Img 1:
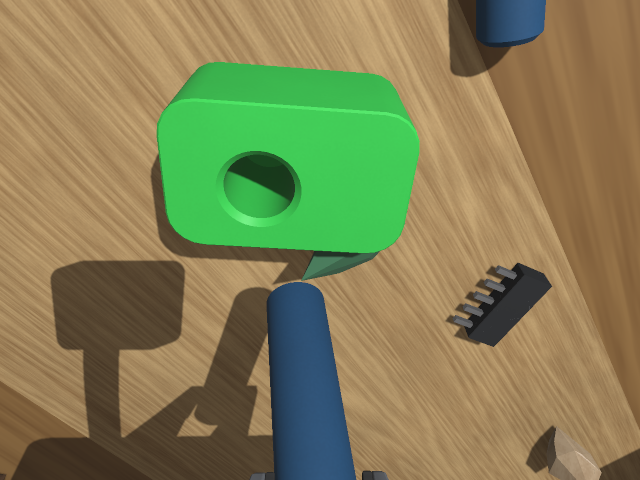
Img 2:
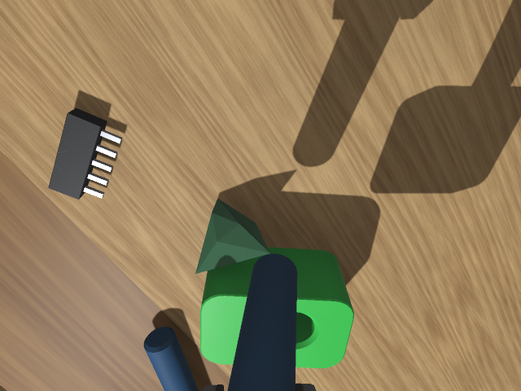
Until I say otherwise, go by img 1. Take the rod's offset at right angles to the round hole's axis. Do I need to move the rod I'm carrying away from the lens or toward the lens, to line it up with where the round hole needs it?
I need to move it toward the lens.
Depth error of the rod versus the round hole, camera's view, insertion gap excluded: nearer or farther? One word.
farther
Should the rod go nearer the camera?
Yes
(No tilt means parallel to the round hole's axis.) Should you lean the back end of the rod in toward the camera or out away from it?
toward
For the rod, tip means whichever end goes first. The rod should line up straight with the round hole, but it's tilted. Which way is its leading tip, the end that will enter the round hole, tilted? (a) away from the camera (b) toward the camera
b
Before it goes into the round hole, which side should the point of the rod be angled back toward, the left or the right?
It should be angled back toward the right.
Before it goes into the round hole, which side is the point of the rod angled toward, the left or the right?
It's angled toward the left.
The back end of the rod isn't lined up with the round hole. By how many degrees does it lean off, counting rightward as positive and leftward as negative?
+7°
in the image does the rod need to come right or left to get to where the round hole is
left
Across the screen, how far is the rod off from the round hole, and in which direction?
15.0 mm to the right
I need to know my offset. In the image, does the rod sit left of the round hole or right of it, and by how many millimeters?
Right of it, 15.0 mm
